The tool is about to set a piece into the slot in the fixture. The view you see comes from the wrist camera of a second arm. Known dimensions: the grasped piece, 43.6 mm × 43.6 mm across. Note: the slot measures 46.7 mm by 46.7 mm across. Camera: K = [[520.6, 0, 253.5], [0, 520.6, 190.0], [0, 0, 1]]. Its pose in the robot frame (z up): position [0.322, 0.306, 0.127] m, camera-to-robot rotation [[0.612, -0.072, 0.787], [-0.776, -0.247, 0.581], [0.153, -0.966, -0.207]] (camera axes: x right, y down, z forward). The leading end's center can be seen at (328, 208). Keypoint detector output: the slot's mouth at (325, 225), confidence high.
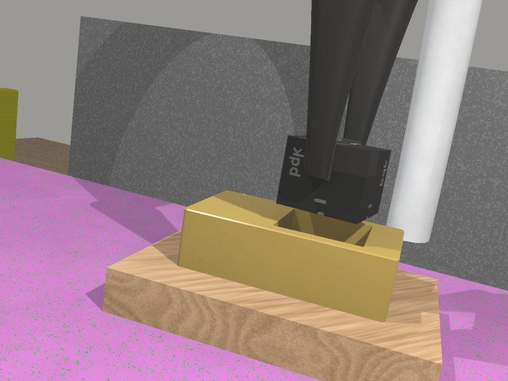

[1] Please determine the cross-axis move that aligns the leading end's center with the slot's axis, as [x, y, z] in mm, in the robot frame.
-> [0.0, 0.0, 0.0]
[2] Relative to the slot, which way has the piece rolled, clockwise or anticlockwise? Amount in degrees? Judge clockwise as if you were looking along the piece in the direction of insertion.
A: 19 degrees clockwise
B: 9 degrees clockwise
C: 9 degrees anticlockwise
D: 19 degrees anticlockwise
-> B
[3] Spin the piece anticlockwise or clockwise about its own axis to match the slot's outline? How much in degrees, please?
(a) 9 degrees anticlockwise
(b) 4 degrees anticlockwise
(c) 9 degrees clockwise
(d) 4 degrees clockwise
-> a
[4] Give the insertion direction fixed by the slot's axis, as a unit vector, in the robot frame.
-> [0.00, 0.00, -1.00]
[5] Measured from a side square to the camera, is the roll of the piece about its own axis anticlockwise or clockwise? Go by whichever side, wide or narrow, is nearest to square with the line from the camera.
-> clockwise
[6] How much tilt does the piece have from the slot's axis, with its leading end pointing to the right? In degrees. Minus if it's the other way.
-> 0
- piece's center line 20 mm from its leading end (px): (335, 172)
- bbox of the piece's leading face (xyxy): [275, 195, 378, 224]
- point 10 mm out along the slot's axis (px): (329, 208)
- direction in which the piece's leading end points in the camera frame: [-0.16, 0.97, 0.18]
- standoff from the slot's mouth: 9.8 mm
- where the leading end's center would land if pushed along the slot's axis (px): (325, 225)
